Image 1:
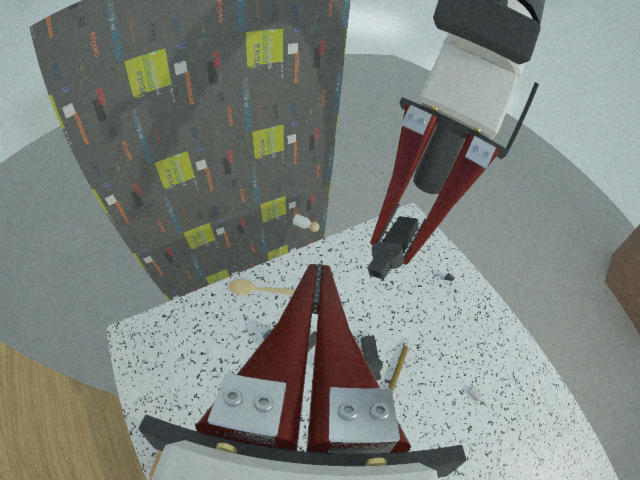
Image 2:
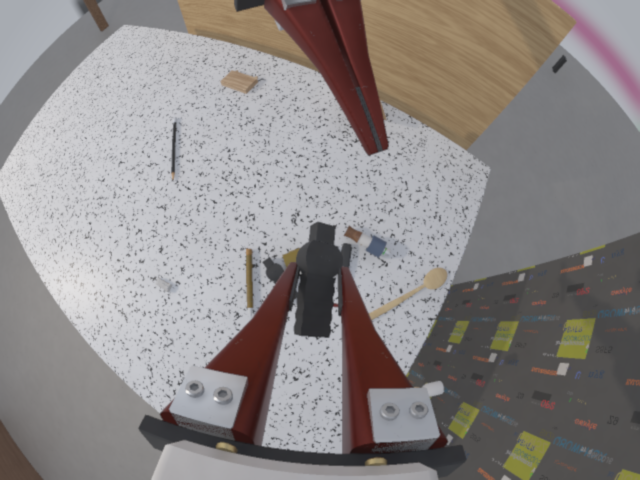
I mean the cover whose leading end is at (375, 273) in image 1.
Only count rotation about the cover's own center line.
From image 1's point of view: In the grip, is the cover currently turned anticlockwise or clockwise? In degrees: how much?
anticlockwise, 28°
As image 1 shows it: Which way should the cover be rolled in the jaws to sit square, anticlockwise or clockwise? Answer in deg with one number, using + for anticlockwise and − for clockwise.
-28
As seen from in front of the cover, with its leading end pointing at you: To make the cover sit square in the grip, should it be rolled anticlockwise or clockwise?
clockwise
